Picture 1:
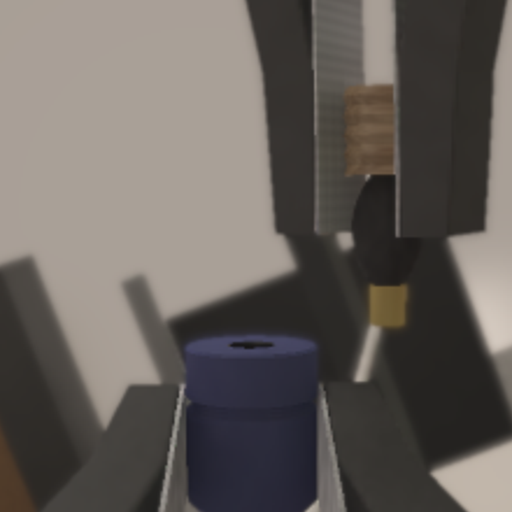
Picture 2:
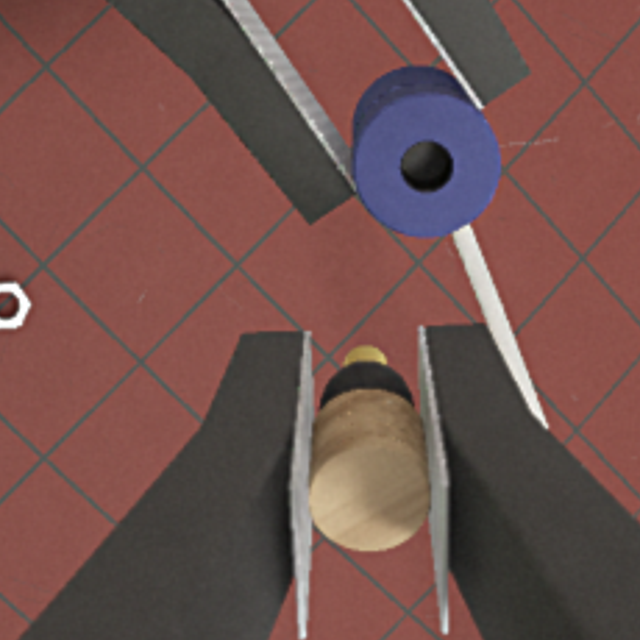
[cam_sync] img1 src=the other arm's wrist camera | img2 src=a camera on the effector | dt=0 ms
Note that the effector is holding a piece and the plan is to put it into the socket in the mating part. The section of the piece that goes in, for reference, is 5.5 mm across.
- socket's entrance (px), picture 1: x=251, y=344
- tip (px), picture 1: x=387, y=324
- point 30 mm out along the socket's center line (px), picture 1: x=248, y=127
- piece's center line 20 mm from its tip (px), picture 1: x=387, y=195
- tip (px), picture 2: x=365, y=364
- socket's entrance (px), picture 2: x=427, y=167
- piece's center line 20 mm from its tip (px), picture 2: x=367, y=430
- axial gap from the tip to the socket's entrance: 0.2 mm
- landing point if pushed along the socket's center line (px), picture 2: x=365, y=364
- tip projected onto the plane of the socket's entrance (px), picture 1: x=387, y=325

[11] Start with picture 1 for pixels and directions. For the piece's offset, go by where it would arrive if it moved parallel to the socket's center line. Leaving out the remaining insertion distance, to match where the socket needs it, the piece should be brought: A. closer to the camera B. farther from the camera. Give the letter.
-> A

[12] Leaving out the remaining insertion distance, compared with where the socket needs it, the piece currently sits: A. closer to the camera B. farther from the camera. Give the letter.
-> B

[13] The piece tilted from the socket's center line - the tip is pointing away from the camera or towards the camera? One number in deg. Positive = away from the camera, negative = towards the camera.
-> 0.0
